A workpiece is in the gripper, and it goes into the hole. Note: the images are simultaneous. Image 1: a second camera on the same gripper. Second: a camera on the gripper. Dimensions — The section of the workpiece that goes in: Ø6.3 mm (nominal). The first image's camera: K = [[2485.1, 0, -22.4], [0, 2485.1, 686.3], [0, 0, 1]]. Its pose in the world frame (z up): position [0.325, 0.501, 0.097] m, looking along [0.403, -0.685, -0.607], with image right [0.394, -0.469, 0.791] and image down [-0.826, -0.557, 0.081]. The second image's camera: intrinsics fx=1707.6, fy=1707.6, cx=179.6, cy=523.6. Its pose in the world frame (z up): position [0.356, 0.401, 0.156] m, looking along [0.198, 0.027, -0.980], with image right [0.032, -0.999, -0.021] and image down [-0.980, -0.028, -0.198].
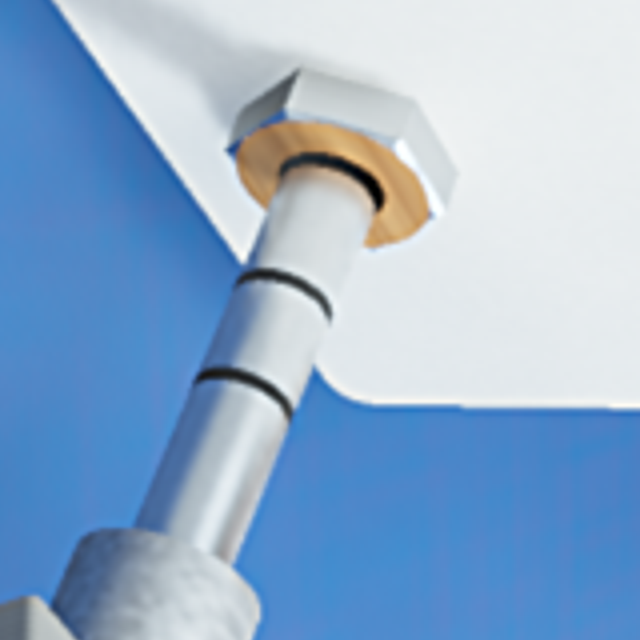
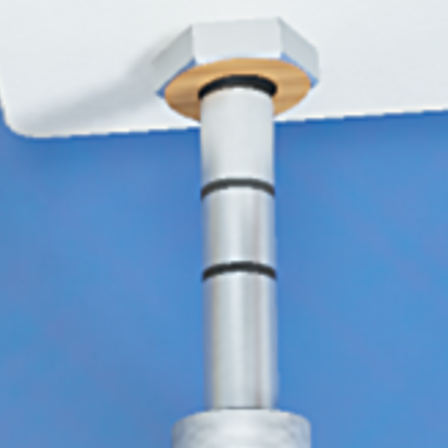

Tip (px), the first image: (330, 188)
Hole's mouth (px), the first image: (332, 186)
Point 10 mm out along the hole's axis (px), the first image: (284, 316)
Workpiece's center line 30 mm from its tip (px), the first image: (166, 583)
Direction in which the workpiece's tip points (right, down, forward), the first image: [0.37, -0.85, 0.38]
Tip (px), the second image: (236, 94)
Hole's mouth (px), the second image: (237, 91)
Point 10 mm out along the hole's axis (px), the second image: (245, 199)
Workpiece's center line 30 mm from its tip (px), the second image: (241, 427)
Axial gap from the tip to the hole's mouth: 0.0003 m
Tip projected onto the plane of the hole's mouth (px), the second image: (235, 91)
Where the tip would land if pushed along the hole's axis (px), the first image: (331, 184)
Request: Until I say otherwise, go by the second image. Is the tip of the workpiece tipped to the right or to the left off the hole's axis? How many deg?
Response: Right, 3°
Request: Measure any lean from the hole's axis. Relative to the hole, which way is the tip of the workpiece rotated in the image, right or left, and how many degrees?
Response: Right, 3 degrees
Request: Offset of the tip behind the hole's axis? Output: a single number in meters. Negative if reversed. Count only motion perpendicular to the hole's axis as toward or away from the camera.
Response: 0.0000
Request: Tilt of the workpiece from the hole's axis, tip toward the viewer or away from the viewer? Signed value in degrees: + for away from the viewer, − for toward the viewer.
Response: 0
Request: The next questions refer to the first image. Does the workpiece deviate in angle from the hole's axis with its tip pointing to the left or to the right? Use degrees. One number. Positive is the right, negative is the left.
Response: 2
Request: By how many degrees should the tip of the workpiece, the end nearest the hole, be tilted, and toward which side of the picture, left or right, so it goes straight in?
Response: 2° to the left
